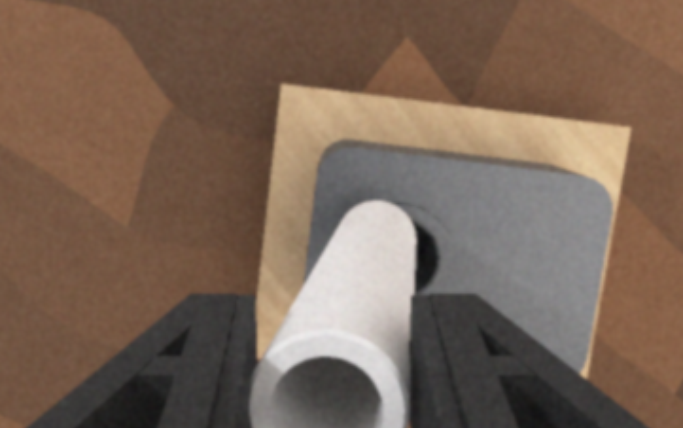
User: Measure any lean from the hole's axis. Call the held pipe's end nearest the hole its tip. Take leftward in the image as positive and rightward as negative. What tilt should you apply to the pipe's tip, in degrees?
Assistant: 6°
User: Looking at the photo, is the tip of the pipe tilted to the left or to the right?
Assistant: To the right.
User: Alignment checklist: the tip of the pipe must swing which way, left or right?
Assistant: left
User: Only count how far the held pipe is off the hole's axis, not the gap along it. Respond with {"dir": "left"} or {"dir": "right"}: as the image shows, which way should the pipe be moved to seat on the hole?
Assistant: {"dir": "right"}
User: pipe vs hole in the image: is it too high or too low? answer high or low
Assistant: high
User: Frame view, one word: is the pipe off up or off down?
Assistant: up
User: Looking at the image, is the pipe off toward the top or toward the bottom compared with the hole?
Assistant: It's off toward the top of the image.
